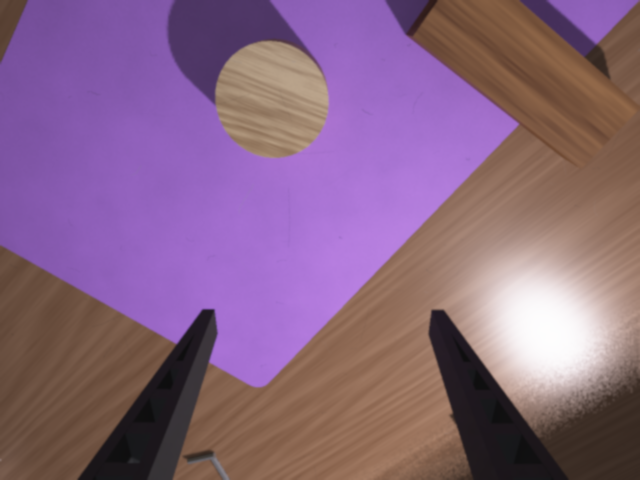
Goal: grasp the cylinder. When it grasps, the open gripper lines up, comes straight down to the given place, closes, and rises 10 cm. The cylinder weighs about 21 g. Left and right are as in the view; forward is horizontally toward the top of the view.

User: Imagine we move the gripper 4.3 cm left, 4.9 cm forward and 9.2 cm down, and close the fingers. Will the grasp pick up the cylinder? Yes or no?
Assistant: No

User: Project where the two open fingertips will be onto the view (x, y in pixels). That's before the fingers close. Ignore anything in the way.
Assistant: [151, 103] and [299, 103]
